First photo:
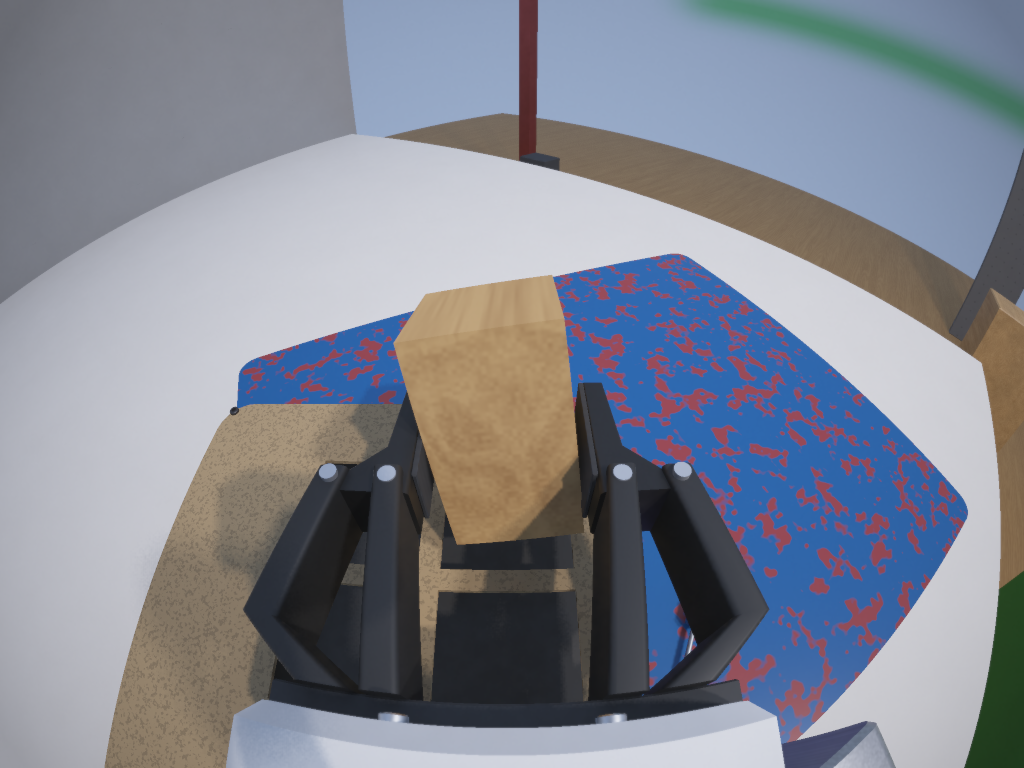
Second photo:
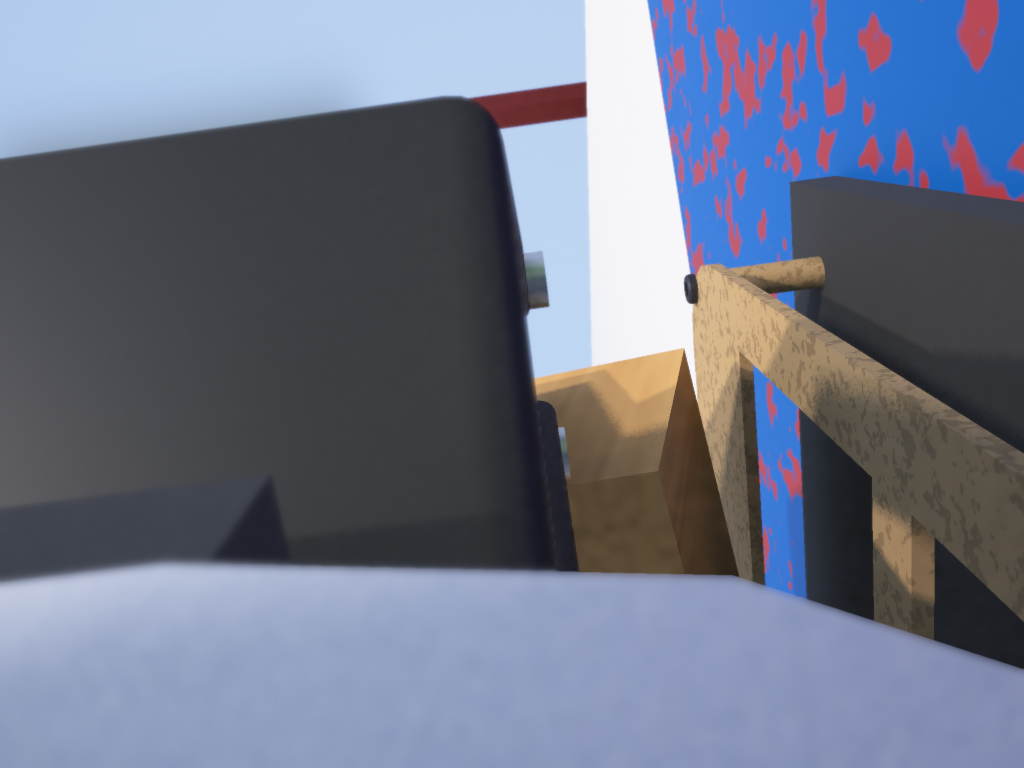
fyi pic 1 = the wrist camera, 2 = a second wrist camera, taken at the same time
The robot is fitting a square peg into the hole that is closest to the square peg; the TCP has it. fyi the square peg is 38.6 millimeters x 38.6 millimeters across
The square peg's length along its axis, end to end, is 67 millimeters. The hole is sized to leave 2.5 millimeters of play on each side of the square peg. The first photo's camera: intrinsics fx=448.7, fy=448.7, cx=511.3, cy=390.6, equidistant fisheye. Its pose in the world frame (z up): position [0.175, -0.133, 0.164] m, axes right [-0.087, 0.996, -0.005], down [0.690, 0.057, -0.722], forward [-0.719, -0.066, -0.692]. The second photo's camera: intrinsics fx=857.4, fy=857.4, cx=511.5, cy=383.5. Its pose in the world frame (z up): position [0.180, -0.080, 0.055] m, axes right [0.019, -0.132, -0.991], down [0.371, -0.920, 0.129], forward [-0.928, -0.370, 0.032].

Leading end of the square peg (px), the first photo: (519, 496)
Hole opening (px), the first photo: (506, 512)
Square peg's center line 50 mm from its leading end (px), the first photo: (493, 360)
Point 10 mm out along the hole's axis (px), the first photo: (506, 497)
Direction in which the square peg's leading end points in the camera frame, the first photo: [0.15, 0.87, 0.48]
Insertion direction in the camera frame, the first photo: [0.00, 0.72, 0.69]
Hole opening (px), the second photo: (798, 576)
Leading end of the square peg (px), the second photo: (711, 550)
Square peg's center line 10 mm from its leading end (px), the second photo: (627, 561)
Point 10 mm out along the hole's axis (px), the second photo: (712, 586)
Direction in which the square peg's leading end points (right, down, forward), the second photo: [0.93, -0.19, -0.32]
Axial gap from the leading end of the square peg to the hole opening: 9.8 mm
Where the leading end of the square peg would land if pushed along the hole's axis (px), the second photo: (795, 540)
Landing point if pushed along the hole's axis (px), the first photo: (519, 511)

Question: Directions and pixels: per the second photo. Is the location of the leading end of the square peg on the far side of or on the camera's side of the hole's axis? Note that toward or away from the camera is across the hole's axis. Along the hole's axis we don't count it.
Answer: Camera's side

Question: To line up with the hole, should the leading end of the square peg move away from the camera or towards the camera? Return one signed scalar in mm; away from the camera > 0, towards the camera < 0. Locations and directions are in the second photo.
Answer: 1.9

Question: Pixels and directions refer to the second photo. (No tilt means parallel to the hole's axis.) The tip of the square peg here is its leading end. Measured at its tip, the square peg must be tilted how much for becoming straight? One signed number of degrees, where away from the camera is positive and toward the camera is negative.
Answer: +17°

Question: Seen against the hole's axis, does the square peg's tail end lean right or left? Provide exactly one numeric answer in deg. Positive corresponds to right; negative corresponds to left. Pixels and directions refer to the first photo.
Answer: -8
